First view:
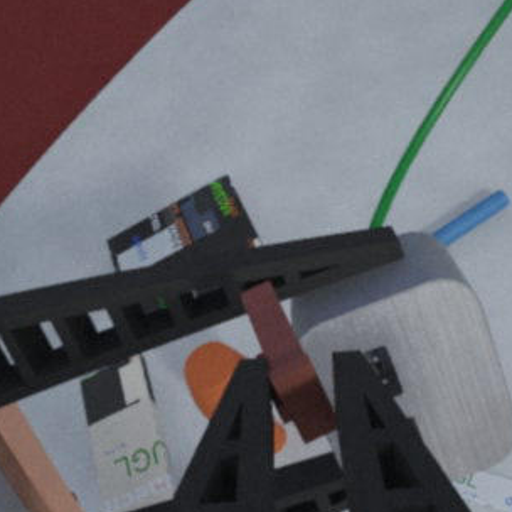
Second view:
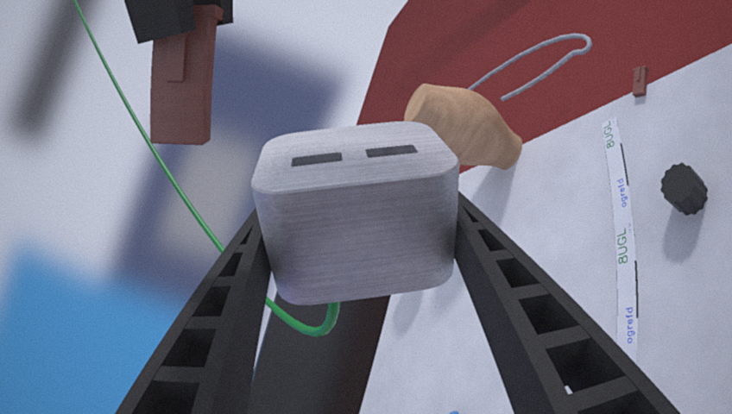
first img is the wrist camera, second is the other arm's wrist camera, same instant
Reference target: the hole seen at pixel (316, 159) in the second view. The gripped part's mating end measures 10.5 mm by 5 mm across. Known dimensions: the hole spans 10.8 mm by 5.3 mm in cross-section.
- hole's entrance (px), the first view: (381, 374)
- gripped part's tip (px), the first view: (266, 313)
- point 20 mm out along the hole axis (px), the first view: (397, 434)
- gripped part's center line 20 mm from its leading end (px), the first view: (300, 387)
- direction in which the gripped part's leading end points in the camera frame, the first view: [-0.26, -0.57, 0.78]
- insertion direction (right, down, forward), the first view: [-0.04, -0.48, 0.87]
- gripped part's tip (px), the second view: (180, 142)
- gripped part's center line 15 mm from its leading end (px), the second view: (183, 58)
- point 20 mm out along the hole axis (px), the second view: (305, 65)
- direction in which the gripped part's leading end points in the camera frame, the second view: [-0.11, 0.94, 0.32]
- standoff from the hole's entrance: 12 mm
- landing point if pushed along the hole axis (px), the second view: (195, 198)
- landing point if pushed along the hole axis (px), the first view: (267, 285)

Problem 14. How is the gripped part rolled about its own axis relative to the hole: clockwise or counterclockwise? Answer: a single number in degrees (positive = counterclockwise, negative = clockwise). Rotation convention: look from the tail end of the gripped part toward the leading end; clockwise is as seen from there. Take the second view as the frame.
0

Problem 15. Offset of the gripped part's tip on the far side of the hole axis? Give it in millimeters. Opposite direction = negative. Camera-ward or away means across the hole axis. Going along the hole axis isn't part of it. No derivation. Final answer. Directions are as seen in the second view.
-7

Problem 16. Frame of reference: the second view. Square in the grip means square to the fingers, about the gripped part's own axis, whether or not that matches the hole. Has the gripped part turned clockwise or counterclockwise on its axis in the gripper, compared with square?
counterclockwise

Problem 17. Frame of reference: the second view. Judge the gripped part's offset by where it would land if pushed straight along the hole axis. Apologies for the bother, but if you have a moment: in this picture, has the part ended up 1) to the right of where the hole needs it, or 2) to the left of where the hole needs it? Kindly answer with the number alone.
2

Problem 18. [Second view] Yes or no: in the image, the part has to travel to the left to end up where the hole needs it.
No

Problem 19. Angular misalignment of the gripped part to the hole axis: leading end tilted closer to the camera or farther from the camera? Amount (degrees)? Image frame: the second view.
closer, 7 deg

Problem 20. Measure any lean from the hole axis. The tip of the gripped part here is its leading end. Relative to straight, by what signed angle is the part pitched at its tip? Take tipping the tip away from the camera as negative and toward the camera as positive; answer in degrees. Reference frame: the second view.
+7°

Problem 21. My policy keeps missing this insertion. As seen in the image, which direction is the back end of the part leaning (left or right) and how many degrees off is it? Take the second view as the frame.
Right, 13 degrees

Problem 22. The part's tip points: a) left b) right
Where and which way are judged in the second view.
a
